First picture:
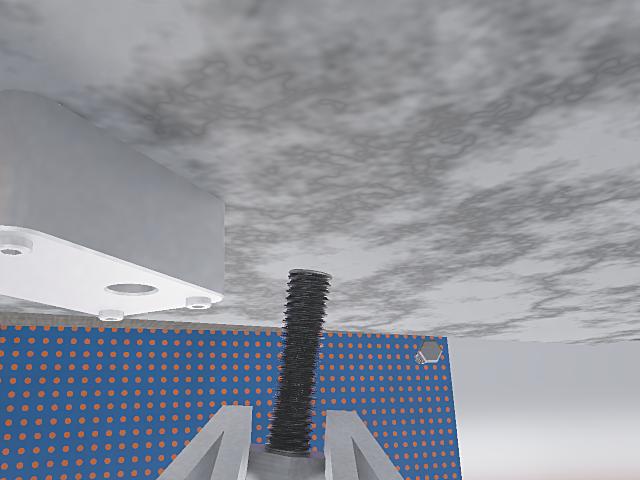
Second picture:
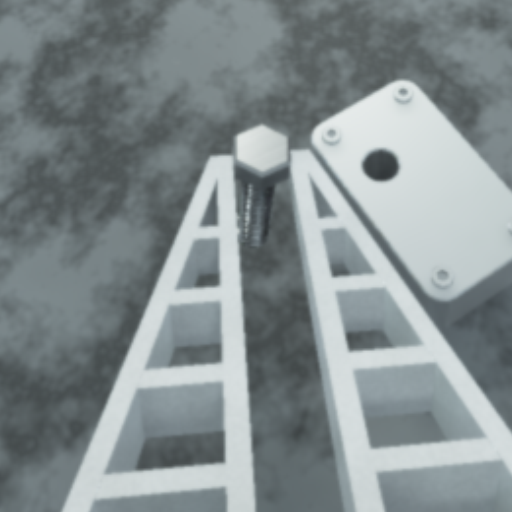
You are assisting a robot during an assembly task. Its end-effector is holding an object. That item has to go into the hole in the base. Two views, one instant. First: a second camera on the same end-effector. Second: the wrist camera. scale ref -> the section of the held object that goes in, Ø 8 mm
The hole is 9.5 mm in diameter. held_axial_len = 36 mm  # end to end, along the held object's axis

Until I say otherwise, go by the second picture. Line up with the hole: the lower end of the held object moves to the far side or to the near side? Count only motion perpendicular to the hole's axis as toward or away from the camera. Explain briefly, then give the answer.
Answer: The second picture: leading end at (253, 234), hole at (380, 164)
The first picture: leading end at (310, 273), hole at (131, 290)
Let g be the gap along the axis, d the offset away from the second picture's camera, and s the offset to the right in the second picture
s ≈ -34.1 mm
In the second picture it looks -19.7 mm out along the axis: 0.49 g + 0.86 d + 0.14 s = -19.7
In the first picture it looks -3.6 mm out along the axis: 0.97 g + 0.23 d + 0.04 s = -3.6
Solving: g = 2.1 mm, d = -18.5 mm
Answer: Far side
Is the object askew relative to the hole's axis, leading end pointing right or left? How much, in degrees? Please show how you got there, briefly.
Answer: Leading end at (253, 234)
30 mm back along its center line: (260, 163)
If it were straight, that would be at (239, 177)
The difference has a component of 21.5 px right
At about 4.52 px/mm, that's 21.5 / 4.52 = 4.8 mm
Its rear end leans asin(4.8 / 30) = 9° that way, so its leading end points left
Answer: Left, 9°
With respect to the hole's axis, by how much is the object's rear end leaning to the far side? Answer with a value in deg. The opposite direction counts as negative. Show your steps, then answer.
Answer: Leading end at (253, 234)
30 mm back along its center line: (260, 163)
If it were straight, that would be at (239, 177)
The difference has a component of 13.2 px to the far side
At about 3.99 px/mm, that's 13.2 / 3.99 = 3.3 mm
Its rear end leans asin(3.3 / 30) = 6° that way, so its leading end points to the near side
Answer: 6
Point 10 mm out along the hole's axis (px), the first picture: (129, 340)
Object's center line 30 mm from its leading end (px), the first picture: (287, 451)
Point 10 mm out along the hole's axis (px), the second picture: (382, 145)
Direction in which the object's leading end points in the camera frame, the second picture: [-0.08, 0.65, 0.76]
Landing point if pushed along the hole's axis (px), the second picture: (253, 238)
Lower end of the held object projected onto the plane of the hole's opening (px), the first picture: (310, 261)
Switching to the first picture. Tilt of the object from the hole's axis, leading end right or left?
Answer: Right
